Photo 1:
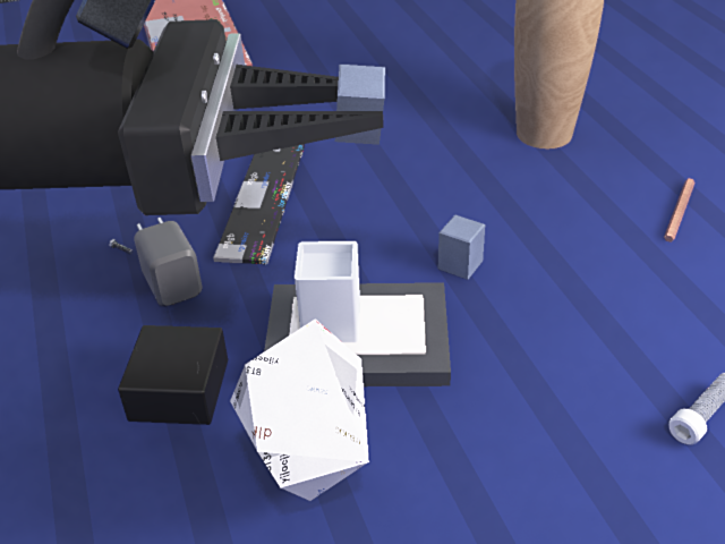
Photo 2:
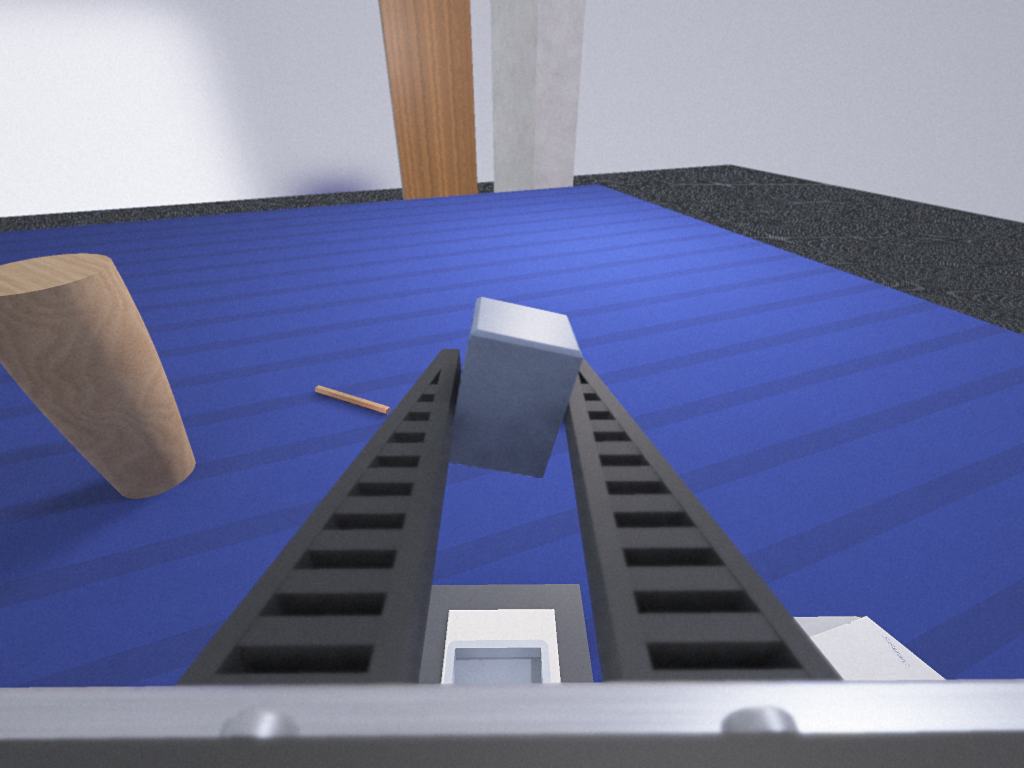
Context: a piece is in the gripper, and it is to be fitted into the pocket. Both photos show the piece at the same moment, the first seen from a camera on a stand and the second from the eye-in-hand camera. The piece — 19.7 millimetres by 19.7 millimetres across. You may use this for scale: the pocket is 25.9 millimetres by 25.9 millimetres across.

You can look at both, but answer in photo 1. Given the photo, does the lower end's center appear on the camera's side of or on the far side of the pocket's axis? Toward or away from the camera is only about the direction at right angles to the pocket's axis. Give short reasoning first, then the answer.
Photo 1: lower end at (357, 128), pocket at (326, 260)
Photo 2: lower end at (494, 444), pocket at (497, 696)
Let g be the gap along the axis, d the offset away from photo 1's camera, and s the offset to the right in photo 1
s ≈ 18.5 mm
In photo 1 it looks 57.7 mm out along the axis: 0.78 g + 0.63 d - 0.02 s = 57.7
In photo 2 it looks 1.7 mm across the axis (right is positive): -1.0 d - 0.01 s = 1.7
Solving: g = 76.0 mm, d = -1.9 mm
=> Camera's side
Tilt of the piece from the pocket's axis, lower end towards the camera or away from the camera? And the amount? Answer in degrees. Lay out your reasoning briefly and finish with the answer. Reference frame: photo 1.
Lower end at (357, 128)
20 mm back along its center line: (360, 95)
If it were straight, that would be at (355, 89)
The difference has a component of 5.3 px towards the camera
At about 1.13 px/mm, that's 5.3 / 1.13 = 4.7 mm
Its back end leans asin(4.7 / 20) = 14° that way, so its lower end points away from the camera
=> 14° away
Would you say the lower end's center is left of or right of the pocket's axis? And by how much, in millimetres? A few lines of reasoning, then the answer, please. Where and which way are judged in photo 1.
Lower end at (357, 128), pocket at (326, 260)
Gap along the axis ≈ 76.2 mm
Pushed straight in, it lands at (363, 260)
Its miss has a component of 36.6 px right
Scale that way ≈ 1.98 px/mm
Offset = 36.6 / 1.98 = 18.5 mm
=> 18.5 mm right
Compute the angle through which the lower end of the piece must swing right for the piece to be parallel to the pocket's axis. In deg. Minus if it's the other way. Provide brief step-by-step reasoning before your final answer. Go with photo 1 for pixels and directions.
Lower end at (357, 128)
20 mm back along its center line: (360, 95)
If it were straight, that would be at (355, 89)
The difference has a component of 3.9 px right
At about 2.31 px/mm, that's 3.9 / 2.31 = 1.7 mm
Its back end leans asin(1.7 / 20) = 5° that way, so its lower end points left
=> 5
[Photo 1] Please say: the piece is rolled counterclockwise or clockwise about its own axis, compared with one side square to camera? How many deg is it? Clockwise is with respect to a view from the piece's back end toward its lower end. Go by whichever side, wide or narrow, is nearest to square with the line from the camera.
2° counterclockwise
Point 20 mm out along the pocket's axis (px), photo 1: (324, 228)
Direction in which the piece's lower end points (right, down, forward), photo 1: [-0.07, 0.60, 0.80]
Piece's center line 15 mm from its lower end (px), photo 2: (509, 384)
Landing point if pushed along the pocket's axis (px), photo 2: (499, 629)
